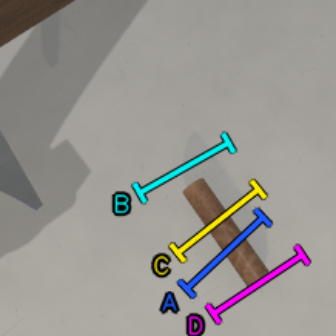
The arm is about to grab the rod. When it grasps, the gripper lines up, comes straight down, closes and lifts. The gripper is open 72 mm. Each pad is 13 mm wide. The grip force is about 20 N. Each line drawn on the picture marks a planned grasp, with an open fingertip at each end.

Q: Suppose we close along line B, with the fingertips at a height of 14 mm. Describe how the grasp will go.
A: The fingers miss it, and close on air.
